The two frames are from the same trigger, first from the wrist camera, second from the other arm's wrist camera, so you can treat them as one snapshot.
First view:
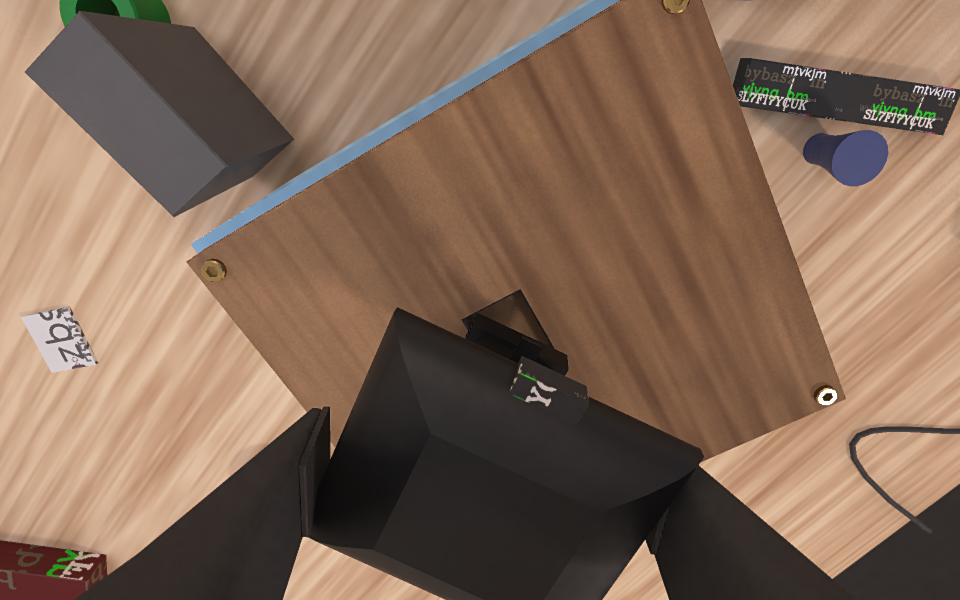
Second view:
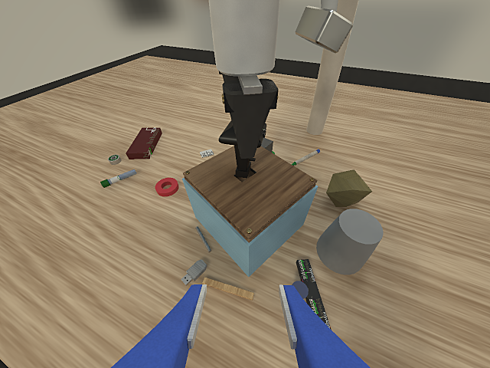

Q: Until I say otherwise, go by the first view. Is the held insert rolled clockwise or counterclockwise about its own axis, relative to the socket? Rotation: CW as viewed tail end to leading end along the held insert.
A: Counterclockwise
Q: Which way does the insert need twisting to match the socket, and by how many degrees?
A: Clockwise, 36°
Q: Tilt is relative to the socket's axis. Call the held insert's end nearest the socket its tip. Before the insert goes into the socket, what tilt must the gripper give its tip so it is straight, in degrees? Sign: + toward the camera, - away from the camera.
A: +5°
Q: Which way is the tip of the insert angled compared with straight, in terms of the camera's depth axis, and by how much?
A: Away from the camera, 5°
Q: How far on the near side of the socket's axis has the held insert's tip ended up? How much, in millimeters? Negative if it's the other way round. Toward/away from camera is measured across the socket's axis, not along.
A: -2.1
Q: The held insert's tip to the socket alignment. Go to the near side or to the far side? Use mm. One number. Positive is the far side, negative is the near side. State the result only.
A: -2.1
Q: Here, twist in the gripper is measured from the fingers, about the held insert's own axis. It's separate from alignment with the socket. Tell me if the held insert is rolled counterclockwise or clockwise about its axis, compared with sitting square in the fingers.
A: Clockwise
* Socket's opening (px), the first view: (515, 345)
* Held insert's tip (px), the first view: (509, 357)
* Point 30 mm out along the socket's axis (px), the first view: (525, 403)
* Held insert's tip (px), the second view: (243, 172)
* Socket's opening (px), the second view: (245, 173)
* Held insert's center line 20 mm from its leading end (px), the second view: (243, 160)
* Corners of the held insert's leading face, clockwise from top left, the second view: (239, 166), (250, 168), (247, 178), (235, 176)
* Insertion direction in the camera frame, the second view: [0.01, 0.67, 0.74]
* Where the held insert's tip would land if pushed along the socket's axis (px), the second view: (243, 173)
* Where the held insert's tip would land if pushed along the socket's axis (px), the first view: (508, 353)
